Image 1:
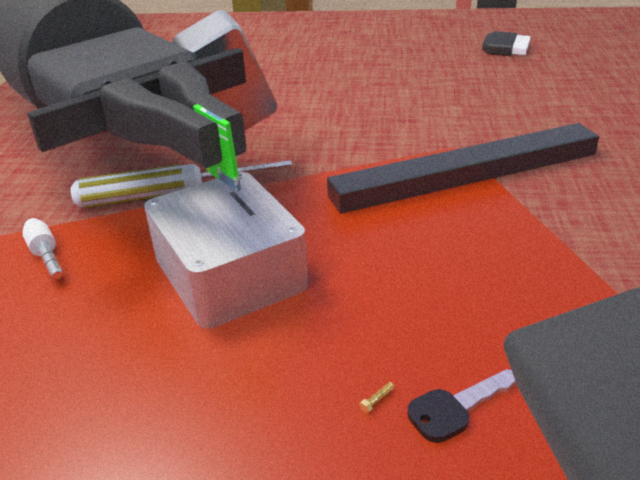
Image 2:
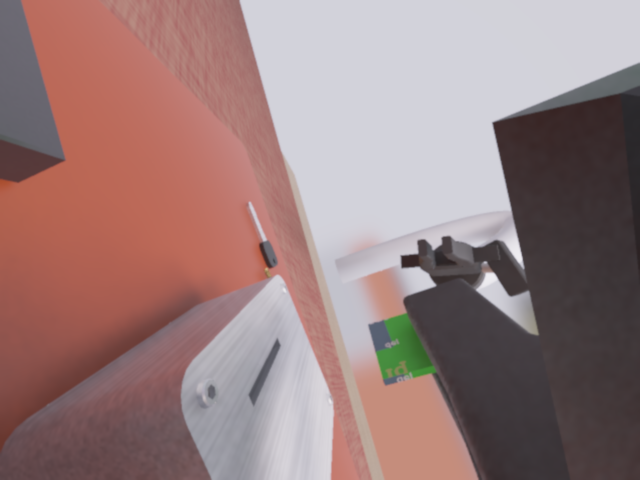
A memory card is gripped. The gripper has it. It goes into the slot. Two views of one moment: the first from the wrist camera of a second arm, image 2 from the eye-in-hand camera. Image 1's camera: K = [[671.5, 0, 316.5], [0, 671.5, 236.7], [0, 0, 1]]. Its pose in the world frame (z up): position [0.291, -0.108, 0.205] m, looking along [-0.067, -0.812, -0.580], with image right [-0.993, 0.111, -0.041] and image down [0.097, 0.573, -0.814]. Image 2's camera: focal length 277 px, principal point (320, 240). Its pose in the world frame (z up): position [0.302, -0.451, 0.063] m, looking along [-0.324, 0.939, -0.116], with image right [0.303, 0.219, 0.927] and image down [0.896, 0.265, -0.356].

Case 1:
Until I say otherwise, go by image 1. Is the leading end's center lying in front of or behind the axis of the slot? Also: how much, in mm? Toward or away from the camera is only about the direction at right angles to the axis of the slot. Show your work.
Image 1: leading end at (223, 180), slot at (241, 203)
Image 2: leading end at (375, 350), slot at (267, 365)
Let g be the gap along the axis, d the offset away from image 1's camera, and s the offset to the right in image 1
s ≈ -6.9 mm
In image 1 it looks 10.9 mm out along the axis: 0.85 g + 0.53 d + 0.01 s = 10.9
In image 2 it looks 30.0 mm out along the axis: 0.91 g - 0.41 d - 0.03 s = 30.0
Solving: g = 24.4 mm, d = -18.5 mm
Final answer: 18.5 mm in front
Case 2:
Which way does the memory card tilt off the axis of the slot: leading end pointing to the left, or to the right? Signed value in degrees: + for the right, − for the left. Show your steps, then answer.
Leading end at (223, 180)
30 mm back along its center line: (211, 118)
If it were straight, that would be at (214, 117)
The difference has a component of 2.9 px to the left
At about 2.46 px/mm, that's 2.9 / 2.46 = 1.2 mm
Its tail end leans asin(1.2 / 30) = 2° that way, so its leading end points to the right
Final answer: 2
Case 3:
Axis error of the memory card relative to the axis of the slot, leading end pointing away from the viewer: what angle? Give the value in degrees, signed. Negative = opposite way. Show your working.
If it were straight, the memory card would be seen about 60° from end-on
It's seen about 59° from end-on
Its tail end leans 60 - 59 = 1° toward the viewer, so its leading end points away from the viewer
Final answer: 1
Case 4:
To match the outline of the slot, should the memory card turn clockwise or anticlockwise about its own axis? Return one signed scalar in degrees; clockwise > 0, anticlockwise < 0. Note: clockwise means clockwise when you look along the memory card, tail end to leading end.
10
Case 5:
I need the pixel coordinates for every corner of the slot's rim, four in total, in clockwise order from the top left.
(228, 192), (234, 191), (255, 214), (250, 216)
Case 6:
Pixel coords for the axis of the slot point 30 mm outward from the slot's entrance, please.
(234, 147)
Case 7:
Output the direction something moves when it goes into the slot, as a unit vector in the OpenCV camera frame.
[0.04, 0.81, 0.58]
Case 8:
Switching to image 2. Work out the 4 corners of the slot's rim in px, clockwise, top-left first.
(277, 337), (281, 345), (253, 407), (248, 394)
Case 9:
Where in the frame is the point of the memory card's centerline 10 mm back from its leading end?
(408, 341)
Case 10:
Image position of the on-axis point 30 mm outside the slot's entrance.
(386, 326)
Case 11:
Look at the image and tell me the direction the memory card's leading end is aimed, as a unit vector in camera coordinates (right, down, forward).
[-0.94, 0.31, 0.10]
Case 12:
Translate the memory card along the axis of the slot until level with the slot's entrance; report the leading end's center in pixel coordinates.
(297, 376)
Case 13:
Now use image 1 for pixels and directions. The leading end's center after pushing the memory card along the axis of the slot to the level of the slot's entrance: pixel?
(230, 226)
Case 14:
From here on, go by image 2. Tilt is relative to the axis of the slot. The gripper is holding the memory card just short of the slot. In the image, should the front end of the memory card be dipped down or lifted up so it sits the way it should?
down
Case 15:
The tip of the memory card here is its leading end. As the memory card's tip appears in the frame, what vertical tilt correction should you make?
Tip tilted down
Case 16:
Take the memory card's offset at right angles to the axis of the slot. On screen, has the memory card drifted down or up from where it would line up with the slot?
Down
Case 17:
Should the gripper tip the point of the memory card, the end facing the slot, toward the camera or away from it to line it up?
Away from it
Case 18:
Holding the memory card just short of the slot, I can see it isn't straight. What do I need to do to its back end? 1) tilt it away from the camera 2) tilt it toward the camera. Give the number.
2
